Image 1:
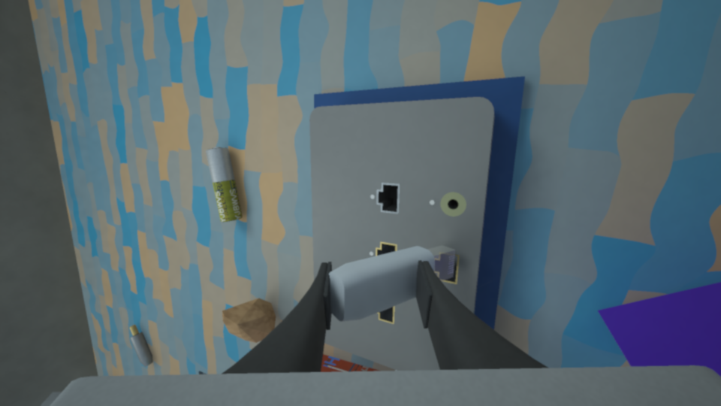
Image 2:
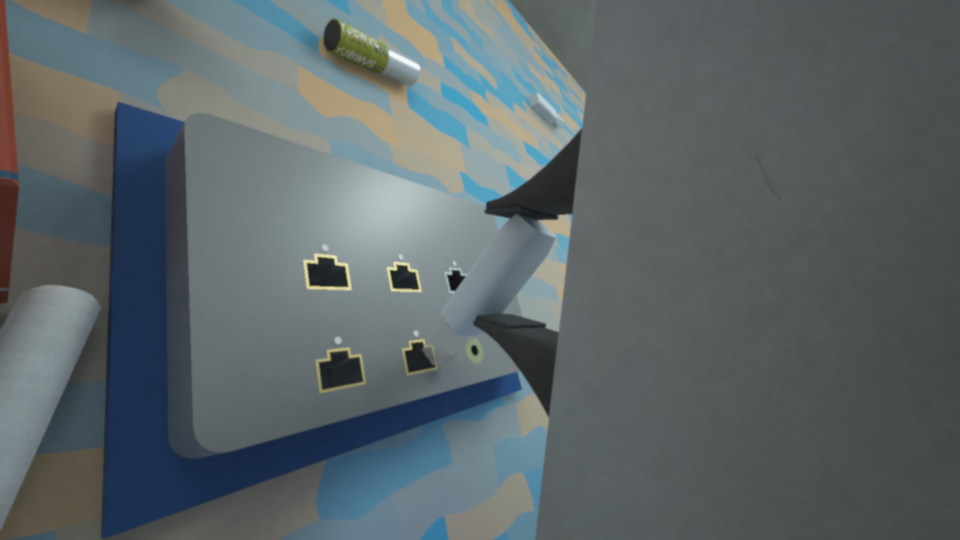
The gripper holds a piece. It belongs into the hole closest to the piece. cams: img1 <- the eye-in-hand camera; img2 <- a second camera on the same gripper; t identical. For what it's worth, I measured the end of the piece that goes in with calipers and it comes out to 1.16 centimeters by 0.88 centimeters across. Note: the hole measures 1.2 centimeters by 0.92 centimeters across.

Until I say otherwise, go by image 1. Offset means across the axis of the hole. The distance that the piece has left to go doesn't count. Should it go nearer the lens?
No
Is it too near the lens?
Yes
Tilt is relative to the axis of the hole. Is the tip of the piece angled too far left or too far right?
Too far right
